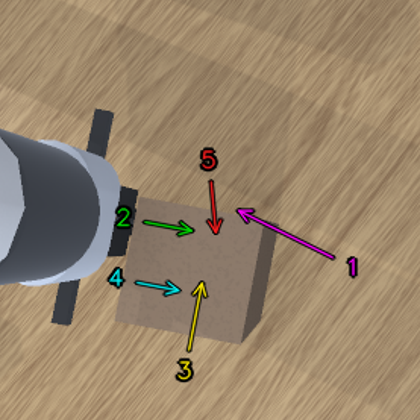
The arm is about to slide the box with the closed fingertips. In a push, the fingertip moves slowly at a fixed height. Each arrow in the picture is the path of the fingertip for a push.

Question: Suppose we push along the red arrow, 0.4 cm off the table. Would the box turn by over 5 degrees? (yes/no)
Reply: no
